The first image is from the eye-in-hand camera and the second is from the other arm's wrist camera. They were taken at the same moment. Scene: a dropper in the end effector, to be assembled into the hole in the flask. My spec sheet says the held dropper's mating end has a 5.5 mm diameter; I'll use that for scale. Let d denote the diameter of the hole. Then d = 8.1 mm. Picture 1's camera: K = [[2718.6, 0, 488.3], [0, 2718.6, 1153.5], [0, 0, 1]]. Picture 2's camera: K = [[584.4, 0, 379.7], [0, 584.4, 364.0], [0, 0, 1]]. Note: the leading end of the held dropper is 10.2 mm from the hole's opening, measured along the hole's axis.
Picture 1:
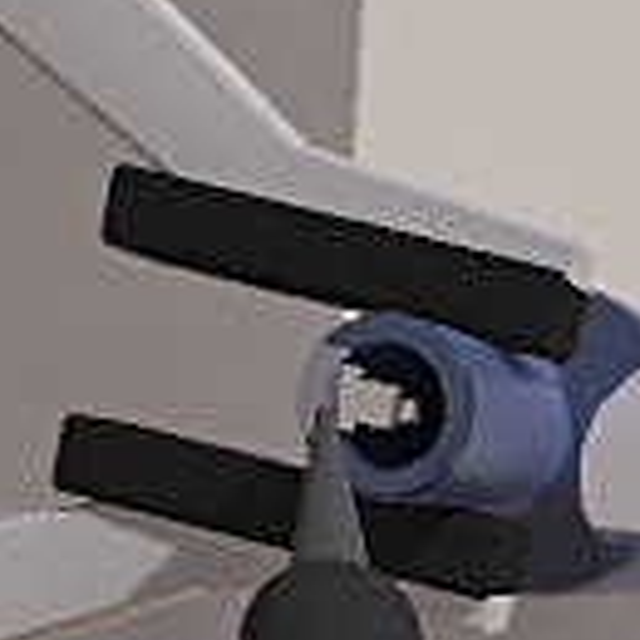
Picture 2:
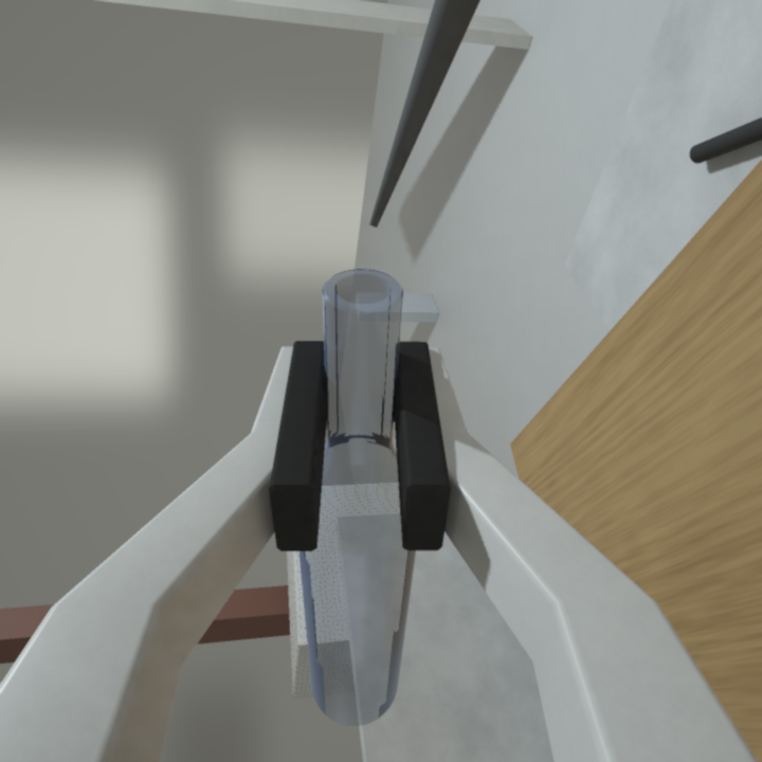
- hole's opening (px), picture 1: (384, 406)
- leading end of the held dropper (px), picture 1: (325, 413)
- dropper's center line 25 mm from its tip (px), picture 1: (329, 587)
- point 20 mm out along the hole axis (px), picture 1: (294, 386)
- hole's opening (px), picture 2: (363, 288)
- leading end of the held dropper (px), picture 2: (373, 226)
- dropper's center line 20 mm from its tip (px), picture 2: (430, 70)
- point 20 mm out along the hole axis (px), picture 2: (365, 149)
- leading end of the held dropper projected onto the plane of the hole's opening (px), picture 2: (371, 291)
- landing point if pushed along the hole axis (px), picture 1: (369, 421)
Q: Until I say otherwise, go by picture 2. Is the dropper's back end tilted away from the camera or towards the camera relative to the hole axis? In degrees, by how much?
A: away, 22 degrees
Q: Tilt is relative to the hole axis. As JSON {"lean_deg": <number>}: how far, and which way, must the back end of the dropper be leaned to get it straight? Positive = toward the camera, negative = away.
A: {"lean_deg": 22}
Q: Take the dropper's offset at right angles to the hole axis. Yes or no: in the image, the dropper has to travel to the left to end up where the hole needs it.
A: Yes
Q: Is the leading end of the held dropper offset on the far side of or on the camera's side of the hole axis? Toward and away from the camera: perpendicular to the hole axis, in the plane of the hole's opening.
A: camera's side
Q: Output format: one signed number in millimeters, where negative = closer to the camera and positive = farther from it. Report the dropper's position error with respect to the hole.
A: -0.7
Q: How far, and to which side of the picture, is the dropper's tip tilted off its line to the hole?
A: 19° to the left
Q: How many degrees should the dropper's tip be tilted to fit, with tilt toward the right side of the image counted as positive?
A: 19°
